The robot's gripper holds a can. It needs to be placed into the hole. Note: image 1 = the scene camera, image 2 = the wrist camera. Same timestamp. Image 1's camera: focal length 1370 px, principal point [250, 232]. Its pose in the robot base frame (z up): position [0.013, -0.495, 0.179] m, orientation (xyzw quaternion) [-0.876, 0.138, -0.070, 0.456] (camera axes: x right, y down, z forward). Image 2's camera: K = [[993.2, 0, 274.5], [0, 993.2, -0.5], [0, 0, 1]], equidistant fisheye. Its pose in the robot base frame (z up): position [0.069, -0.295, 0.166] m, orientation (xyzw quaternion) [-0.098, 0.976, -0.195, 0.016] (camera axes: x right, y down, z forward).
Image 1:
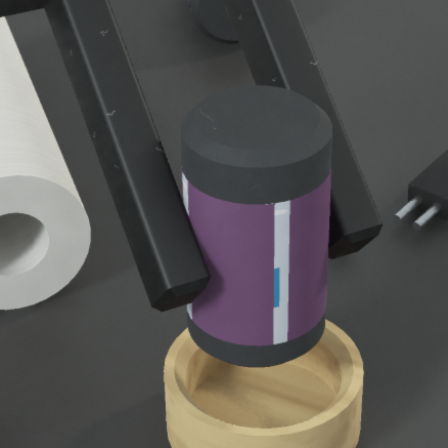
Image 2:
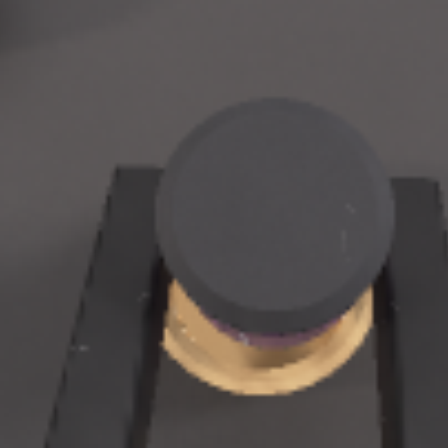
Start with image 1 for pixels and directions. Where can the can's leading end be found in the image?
[256, 330]
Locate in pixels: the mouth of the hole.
[263, 366]
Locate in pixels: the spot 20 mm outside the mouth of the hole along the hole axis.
[263, 279]
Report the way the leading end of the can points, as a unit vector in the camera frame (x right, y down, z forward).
[0.00, 0.82, 0.57]
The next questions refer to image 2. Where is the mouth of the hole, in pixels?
[260, 275]
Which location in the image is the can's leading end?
[273, 264]
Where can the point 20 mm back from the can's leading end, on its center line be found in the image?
[273, 244]
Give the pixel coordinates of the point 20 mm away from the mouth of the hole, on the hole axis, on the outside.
[259, 258]
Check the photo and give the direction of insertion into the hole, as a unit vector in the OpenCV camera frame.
[-0.01, 0.38, 0.92]
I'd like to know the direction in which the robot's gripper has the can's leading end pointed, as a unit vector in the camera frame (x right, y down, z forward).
[-0.01, 0.38, 0.92]
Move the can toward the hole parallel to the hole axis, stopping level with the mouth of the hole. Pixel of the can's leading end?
[272, 272]
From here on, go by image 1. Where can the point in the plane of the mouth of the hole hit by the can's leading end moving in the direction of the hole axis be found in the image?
[256, 371]
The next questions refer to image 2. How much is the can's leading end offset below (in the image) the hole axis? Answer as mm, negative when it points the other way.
-0.5
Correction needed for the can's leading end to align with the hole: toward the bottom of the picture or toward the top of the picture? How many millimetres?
0.5 mm down
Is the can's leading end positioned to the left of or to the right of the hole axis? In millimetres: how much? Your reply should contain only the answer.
1.8 mm right
